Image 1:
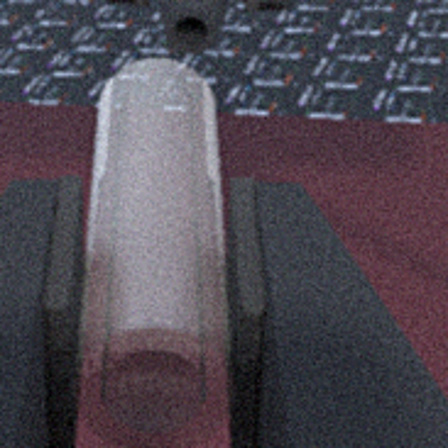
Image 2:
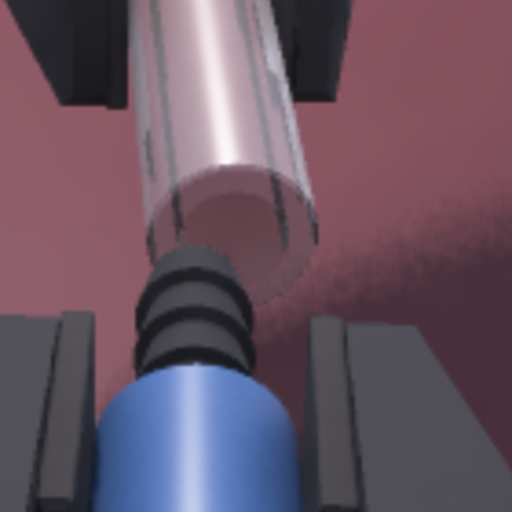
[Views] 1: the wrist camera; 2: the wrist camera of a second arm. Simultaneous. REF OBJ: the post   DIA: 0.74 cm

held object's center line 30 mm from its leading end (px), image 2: (202, 40)
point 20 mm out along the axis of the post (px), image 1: (180, 130)
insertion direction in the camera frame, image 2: [-0.01, 0.56, -0.83]
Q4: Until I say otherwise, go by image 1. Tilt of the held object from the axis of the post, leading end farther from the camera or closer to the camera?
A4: farther
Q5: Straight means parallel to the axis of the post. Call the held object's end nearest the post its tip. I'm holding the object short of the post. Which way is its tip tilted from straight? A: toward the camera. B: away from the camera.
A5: B
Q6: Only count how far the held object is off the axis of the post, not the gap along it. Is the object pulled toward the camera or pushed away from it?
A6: pushed
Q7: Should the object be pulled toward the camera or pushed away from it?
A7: pulled
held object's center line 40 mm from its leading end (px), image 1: (154, 341)
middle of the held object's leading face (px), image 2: (233, 241)
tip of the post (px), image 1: (191, 31)
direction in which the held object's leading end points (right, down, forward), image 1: [0.02, -0.51, 0.86]
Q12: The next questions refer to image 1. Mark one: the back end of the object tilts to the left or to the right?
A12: right
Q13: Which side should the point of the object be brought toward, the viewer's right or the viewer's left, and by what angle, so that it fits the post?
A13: The viewer's right, 3.3°
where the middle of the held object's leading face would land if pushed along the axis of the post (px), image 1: (164, 54)
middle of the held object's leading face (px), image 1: (157, 109)
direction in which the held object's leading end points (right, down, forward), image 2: [0.05, 0.62, -0.78]
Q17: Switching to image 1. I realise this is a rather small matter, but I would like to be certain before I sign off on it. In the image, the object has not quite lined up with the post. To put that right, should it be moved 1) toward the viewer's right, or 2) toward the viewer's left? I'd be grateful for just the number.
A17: 1
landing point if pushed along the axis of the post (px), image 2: (236, 325)
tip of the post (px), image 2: (193, 285)
